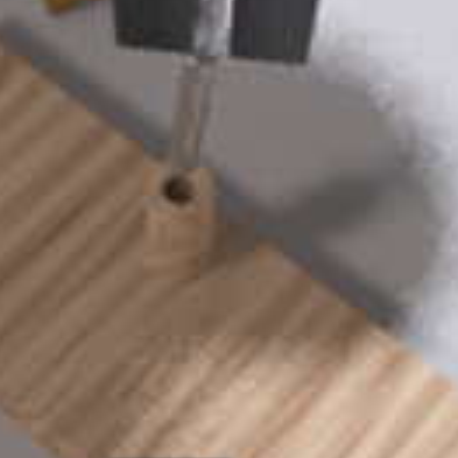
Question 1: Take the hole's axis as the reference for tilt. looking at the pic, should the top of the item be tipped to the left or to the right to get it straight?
left
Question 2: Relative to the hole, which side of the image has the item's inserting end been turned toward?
Left
